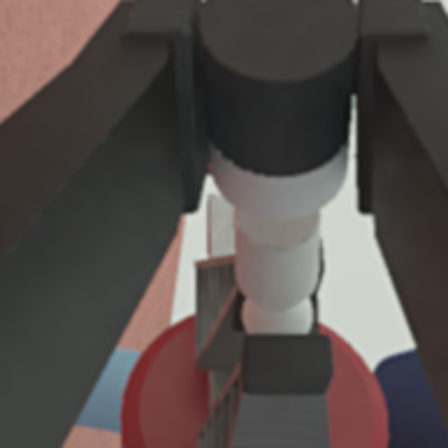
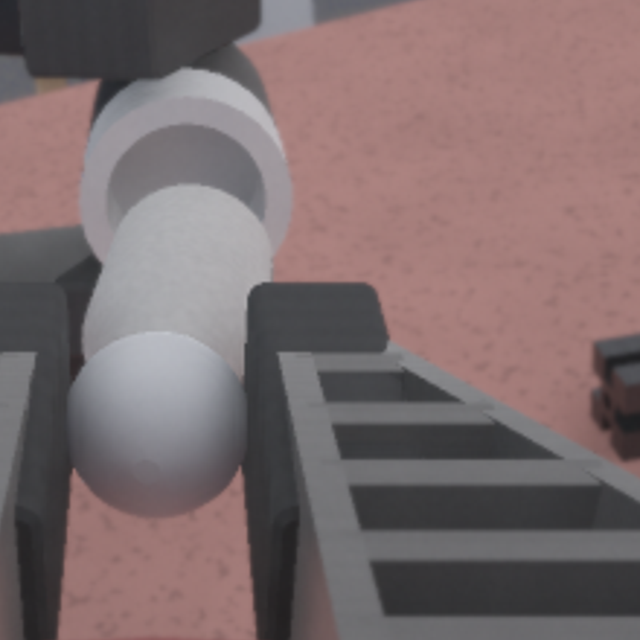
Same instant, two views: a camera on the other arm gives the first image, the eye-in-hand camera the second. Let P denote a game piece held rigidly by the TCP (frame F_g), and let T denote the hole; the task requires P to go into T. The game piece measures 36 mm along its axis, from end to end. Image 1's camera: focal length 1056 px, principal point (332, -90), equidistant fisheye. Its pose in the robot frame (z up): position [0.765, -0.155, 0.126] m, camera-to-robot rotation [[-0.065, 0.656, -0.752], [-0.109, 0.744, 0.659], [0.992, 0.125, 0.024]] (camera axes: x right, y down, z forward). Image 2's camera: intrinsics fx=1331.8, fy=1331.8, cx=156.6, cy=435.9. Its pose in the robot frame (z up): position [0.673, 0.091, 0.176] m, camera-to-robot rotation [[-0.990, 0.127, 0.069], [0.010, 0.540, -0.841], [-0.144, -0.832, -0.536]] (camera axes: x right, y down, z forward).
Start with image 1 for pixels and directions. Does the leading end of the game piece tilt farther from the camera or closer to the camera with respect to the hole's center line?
farther
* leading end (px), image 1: (277, 213)
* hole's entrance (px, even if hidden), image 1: (278, 162)
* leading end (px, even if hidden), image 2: (191, 260)
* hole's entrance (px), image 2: (185, 203)
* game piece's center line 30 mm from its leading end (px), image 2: (156, 428)
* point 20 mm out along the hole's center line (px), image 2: (190, 283)
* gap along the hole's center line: 14 mm
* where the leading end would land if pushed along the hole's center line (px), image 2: (188, 205)
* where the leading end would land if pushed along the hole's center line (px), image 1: (277, 160)
